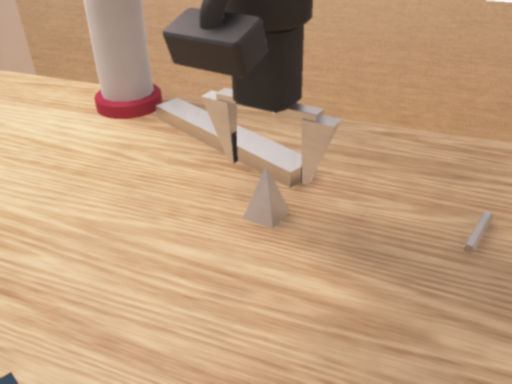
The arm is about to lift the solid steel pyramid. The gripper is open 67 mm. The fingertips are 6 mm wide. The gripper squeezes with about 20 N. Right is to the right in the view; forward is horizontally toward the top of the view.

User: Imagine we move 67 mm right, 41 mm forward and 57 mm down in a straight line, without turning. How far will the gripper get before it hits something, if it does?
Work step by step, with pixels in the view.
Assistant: Path of the gripper's tip: (268, 171) to (333, 197)
Height above the table: 45 mm to -12 mm
After 65 mm, a finger hits the steel bar at (285, 169).
Answer: About 65 mm
